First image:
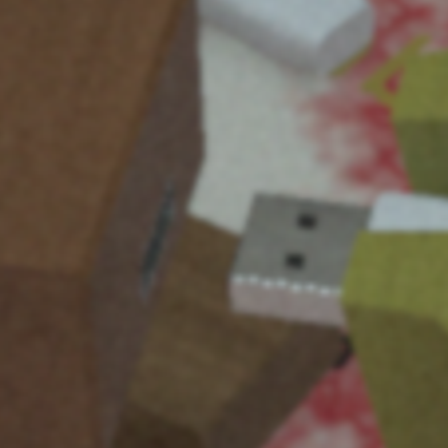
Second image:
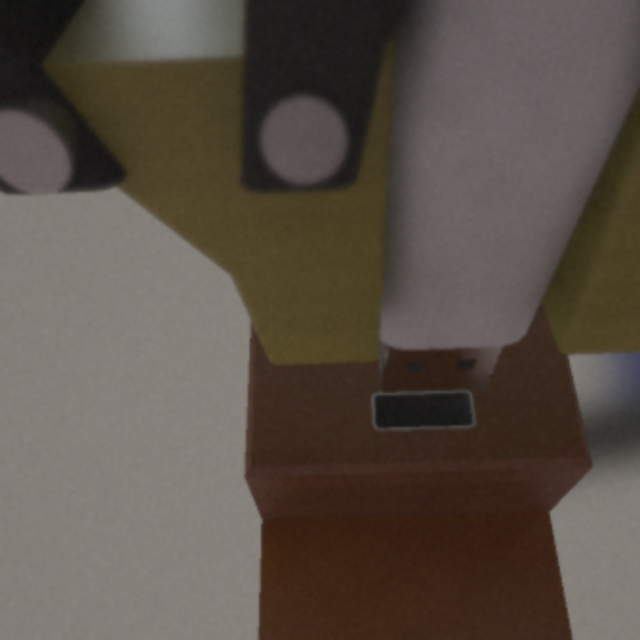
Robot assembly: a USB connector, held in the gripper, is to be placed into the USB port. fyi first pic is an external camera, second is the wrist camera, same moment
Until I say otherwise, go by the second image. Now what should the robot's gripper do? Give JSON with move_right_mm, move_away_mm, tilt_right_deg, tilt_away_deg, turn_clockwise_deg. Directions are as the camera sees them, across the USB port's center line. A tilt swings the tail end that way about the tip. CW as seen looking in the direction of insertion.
{"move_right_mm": 0.0, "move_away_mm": 0.0, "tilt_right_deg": 0, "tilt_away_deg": 0, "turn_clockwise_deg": 0}
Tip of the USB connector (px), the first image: [242, 250]
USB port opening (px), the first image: [157, 239]
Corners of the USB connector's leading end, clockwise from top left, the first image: [255, 190], [256, 223], [229, 311], [227, 277]
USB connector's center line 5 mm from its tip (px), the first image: [294, 257]
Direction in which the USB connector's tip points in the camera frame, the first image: [-0.97, -0.13, 0.20]
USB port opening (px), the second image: [423, 410]
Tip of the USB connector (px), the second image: [431, 375]
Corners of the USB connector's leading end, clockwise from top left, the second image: [378, 361], [481, 357], [486, 390], [380, 394]
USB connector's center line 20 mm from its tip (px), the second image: [462, 250]
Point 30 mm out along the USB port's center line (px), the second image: [466, 235]
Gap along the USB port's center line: 8 mm
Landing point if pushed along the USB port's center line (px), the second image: [423, 410]
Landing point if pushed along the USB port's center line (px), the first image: [157, 238]
